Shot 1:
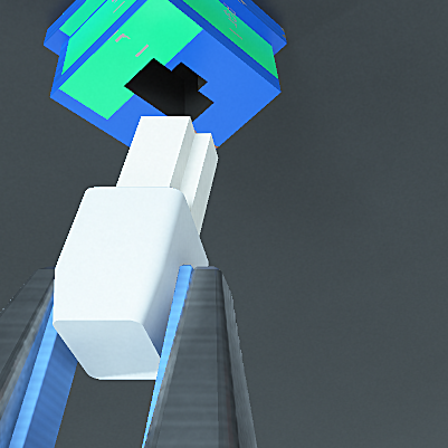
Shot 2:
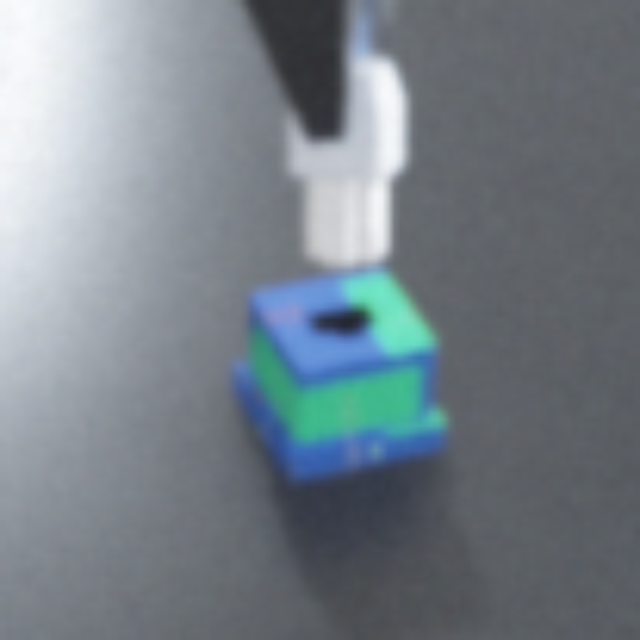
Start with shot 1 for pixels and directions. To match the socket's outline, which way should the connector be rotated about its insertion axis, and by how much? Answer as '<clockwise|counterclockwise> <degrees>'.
counterclockwise 37
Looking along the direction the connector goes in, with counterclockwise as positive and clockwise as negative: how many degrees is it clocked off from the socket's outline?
-37°
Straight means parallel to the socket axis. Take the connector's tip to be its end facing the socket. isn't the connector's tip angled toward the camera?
yes
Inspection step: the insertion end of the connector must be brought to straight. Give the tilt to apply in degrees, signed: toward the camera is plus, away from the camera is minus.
-10°
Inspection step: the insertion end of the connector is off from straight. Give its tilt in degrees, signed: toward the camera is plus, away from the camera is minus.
10°
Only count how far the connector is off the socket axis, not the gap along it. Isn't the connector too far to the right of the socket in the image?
Yes
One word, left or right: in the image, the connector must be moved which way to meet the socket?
left
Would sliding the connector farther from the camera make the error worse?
No
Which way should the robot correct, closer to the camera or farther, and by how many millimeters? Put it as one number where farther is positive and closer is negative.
+0.6 mm
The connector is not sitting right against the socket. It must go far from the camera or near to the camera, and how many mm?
Far from the camera, by 0.6 mm.
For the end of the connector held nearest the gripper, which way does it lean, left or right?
left
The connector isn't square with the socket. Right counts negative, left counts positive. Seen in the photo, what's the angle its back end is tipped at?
12°
